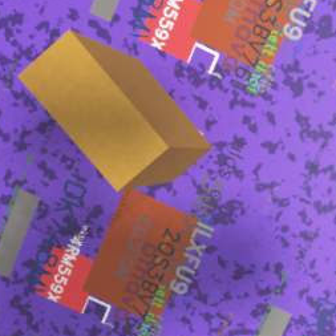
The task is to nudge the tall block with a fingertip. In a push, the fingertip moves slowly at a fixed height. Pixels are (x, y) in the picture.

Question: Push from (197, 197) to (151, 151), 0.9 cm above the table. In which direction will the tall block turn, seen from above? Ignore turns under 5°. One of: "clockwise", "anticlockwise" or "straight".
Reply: clockwise
